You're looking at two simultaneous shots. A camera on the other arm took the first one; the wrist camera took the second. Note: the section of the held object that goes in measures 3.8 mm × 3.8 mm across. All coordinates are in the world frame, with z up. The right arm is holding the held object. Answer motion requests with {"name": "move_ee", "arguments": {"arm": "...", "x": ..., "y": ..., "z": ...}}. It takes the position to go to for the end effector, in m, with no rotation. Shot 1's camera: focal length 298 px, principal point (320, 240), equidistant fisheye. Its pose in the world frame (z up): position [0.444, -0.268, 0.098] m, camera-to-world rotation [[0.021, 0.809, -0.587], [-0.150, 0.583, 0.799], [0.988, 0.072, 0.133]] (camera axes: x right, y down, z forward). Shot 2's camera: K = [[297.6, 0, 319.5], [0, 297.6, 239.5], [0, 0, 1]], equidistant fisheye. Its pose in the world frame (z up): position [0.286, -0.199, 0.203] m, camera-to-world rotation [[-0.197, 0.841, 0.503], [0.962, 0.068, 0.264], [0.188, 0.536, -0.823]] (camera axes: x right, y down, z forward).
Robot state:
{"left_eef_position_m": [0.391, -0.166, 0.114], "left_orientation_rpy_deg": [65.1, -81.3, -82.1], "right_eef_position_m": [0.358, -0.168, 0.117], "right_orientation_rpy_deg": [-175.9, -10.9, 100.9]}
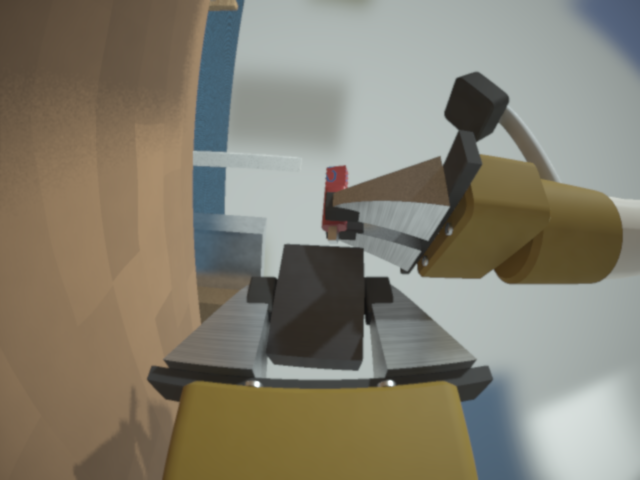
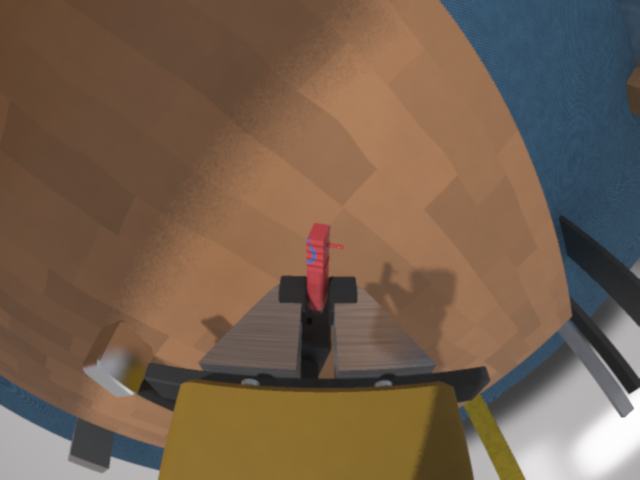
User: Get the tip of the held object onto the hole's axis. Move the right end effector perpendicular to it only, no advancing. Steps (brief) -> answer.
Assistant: Now at [0.358, -0.168, 0.117]
Move by [0.000, -0.003, 0.000]
x: 0.358 + 0.000 = 0.358
y: -0.168 - 0.003 = -0.171
z: 0.117 + 0.000 = 0.117
Final answer: {"name": "move_ee", "arguments": {"arm": "right", "x": 0.358, "y": -0.171, "z": 0.117}}

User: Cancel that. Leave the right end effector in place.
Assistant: {"name": "move_ee", "arguments": {"arm": "right", "x": 0.358, "y": -0.168, "z": 0.117}}

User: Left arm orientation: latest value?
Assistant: [65.1, -81.3, -82.1]
